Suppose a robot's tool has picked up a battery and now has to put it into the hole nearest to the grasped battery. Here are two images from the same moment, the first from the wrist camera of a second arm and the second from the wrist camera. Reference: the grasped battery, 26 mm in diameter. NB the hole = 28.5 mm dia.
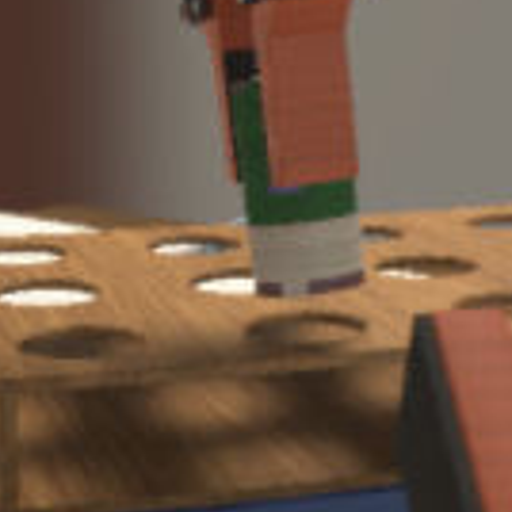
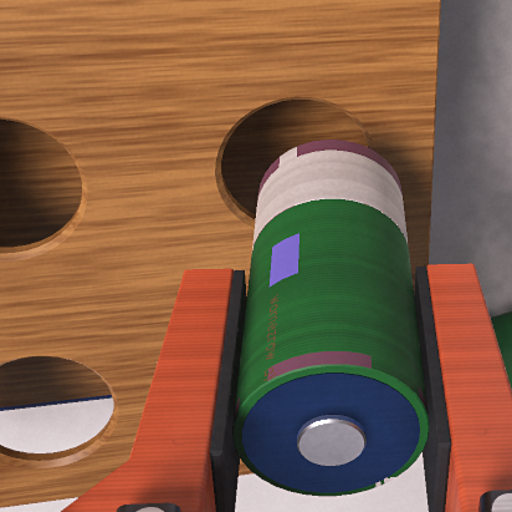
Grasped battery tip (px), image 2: (330, 197)
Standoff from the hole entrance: 10.1 mm

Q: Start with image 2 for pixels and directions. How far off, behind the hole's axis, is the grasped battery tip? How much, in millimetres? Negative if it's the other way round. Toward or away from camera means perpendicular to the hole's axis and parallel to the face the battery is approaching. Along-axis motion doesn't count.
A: 1.1

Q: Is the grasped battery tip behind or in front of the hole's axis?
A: Behind
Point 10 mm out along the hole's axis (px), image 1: (305, 284)

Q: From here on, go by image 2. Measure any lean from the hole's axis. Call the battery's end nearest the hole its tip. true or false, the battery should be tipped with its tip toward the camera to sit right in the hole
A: false
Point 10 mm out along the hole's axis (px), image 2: (301, 198)

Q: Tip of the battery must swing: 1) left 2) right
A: 1

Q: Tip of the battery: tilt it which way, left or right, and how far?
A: 7° to the left

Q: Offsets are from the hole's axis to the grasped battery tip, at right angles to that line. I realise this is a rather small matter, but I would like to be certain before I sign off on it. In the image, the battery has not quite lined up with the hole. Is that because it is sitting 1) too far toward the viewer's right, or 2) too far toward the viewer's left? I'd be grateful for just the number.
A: 1

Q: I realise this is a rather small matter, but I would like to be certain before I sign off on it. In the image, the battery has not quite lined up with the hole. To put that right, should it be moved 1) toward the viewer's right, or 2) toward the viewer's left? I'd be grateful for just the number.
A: 2
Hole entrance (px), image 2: (297, 168)
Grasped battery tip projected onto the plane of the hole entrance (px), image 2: (324, 168)

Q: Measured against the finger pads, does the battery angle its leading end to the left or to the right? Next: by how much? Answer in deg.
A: 0°
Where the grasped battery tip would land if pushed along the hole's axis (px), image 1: (310, 330)
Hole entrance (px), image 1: (305, 325)
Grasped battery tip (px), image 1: (310, 288)

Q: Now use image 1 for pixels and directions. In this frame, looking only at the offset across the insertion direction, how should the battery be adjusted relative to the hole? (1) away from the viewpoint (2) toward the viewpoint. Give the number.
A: 1

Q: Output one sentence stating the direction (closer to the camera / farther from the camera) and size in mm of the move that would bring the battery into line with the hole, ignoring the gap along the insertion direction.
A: Move it 5.1 mm farther from the camera.

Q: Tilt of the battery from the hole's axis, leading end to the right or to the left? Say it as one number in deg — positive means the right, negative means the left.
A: 6
